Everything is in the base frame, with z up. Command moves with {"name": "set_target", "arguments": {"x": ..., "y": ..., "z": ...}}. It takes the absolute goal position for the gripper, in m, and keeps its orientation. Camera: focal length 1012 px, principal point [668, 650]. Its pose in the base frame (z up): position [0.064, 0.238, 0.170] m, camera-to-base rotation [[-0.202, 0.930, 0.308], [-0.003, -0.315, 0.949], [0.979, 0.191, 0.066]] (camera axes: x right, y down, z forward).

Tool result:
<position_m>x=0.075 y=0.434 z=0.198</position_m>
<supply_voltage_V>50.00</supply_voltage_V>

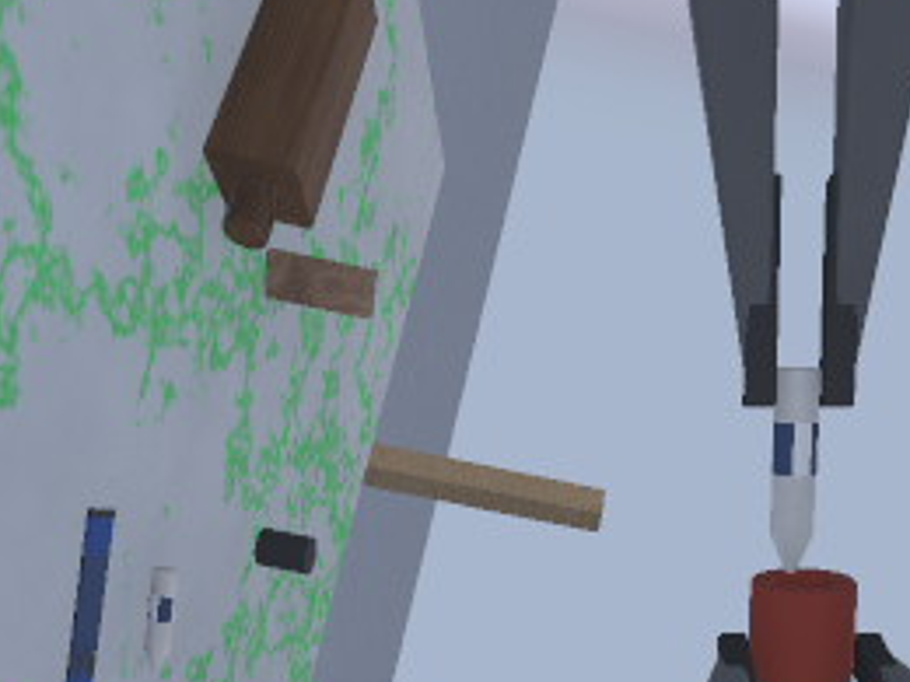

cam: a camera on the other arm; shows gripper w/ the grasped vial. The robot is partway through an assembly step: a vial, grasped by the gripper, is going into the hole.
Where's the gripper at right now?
x=0.075 y=0.434 z=0.198
